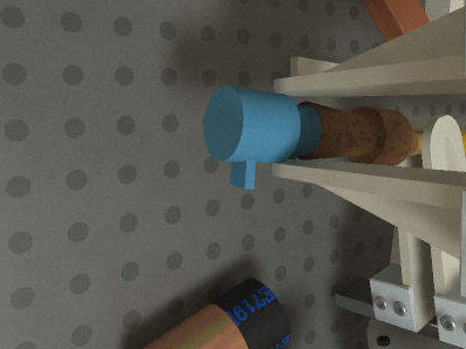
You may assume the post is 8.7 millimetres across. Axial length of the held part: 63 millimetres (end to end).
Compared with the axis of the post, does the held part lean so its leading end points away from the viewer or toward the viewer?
toward

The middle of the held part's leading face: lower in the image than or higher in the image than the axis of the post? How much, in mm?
higher, 1.4 mm

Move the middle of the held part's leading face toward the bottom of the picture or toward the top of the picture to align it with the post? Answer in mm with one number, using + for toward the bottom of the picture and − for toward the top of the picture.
1.4

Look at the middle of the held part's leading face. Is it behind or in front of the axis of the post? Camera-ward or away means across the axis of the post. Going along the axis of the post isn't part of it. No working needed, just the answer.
in front

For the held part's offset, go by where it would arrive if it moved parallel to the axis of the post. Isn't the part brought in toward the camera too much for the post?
Yes

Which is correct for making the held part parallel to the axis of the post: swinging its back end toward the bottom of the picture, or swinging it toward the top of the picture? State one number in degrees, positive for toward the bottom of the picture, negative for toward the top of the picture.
3

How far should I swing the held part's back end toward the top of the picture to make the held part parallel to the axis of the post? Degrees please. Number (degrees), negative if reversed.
-3

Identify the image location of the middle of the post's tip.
(407, 142)

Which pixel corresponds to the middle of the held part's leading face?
(389, 138)

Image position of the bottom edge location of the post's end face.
(407, 155)

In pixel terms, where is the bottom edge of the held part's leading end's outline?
(389, 166)

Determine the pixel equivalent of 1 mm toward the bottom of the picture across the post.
2.9

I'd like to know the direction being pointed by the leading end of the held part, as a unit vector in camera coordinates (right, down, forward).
[0.80, 0.09, 0.59]

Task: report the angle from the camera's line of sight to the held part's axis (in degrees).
39 degrees

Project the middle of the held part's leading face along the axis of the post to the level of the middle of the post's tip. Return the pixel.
(411, 138)

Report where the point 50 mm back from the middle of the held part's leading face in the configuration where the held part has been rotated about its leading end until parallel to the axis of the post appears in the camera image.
(276, 137)

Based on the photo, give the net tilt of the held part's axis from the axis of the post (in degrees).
6 degrees

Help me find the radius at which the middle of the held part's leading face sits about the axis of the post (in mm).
2.2 mm
